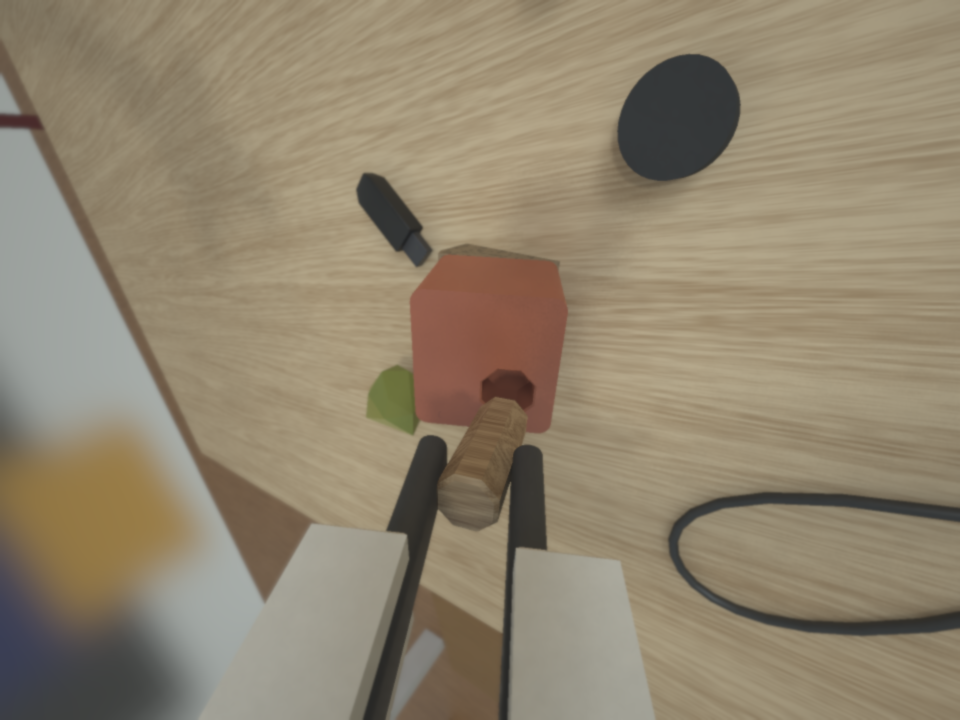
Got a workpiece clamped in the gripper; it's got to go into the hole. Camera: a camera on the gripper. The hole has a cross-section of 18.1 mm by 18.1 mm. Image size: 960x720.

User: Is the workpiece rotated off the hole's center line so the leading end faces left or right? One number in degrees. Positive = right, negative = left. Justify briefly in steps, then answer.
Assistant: Leading end at (503, 418)
30 mm back along its center line: (478, 475)
If it were straight, that would be at (497, 487)
The difference has a component of 19.6 px left
At about 3.83 px/mm, that's 19.6 / 3.83 = 5.1 mm
Its rear end leans asin(5.1 / 30) = 10° that way, so its leading end points right
Final answer: 10
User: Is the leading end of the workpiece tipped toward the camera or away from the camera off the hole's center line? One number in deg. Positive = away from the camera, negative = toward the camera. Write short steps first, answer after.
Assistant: Leading end at (503, 418)
30 mm back along its center line: (478, 475)
If it were straight, that would be at (497, 487)
The difference has a component of 8.2 px toward the camera
At about 2.78 px/mm, that's 8.2 / 2.78 = 2.9 mm
Its rear end leans asin(2.9 / 30) = 6° that way, so its leading end points away from the camera
Final answer: 6
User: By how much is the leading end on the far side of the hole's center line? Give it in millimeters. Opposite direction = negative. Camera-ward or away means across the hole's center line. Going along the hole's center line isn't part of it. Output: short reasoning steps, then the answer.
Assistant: Leading end at (503, 418), hole at (507, 393)
Gap along the axis ≈ 9.9 mm
Pushed straight in, it lands at (505, 401)
Its miss has a component of 7.6 px away from the camera
Scale that way ≈ 2.38 px/mm
Offset = 7.6 / 2.38 = 3.2 mm
Final answer: 3.2
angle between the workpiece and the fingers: 11 degrees
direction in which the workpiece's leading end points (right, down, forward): [0.27, -0.36, 0.89]
